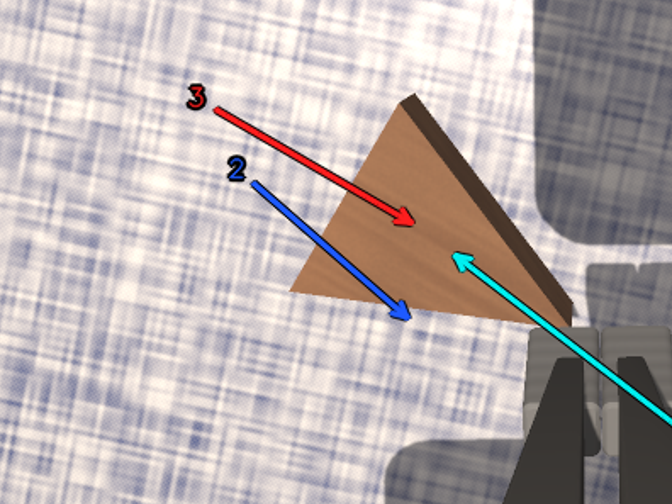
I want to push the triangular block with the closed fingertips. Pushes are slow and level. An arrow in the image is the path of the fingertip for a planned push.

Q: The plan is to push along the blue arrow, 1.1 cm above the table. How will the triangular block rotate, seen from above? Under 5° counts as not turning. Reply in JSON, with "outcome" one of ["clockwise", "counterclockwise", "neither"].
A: {"outcome": "counterclockwise"}
